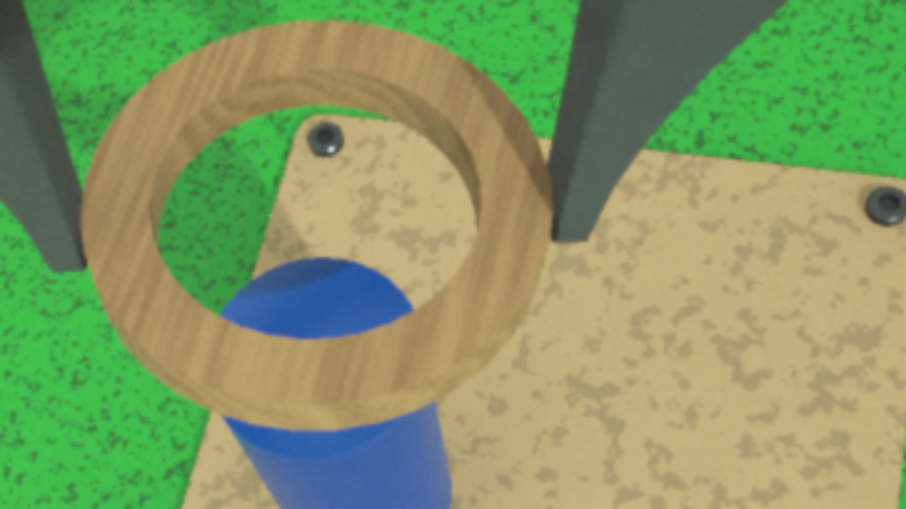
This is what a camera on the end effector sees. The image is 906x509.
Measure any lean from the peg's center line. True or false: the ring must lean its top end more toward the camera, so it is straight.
True

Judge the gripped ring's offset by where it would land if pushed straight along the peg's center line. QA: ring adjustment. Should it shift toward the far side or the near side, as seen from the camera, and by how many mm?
Near side, 1.1 mm

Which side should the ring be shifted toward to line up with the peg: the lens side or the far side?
the lens side

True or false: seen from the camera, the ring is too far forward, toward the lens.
False

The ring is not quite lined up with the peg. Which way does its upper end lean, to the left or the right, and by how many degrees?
To the right, 9°

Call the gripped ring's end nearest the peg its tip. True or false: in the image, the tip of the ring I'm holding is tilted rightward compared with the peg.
False

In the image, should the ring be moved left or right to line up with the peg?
Left
